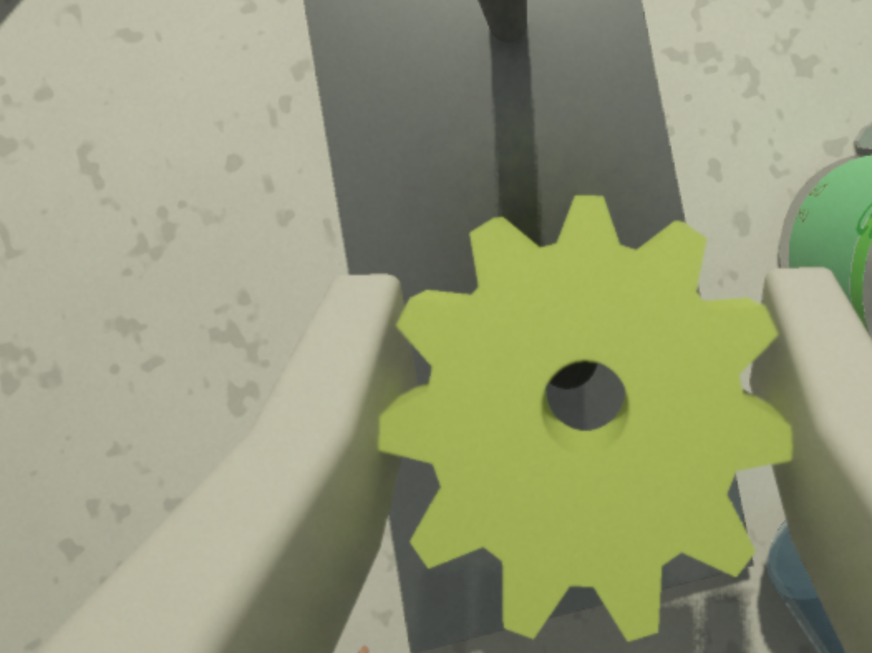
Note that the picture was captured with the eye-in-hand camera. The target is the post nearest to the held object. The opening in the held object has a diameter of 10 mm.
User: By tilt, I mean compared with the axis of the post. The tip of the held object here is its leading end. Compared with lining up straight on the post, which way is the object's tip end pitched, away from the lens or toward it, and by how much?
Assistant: Away from the lens, 8°

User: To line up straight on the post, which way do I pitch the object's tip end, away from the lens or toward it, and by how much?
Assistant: Toward the lens, 8°

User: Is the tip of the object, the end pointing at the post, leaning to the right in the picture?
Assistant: Yes

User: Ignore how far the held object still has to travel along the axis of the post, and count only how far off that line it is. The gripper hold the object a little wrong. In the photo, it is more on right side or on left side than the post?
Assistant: Right side

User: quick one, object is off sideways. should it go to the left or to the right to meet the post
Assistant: to the left

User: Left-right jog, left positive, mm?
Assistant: 1.5 mm

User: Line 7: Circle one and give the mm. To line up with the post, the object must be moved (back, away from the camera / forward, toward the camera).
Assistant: Forward, toward the camera, 0.6 mm
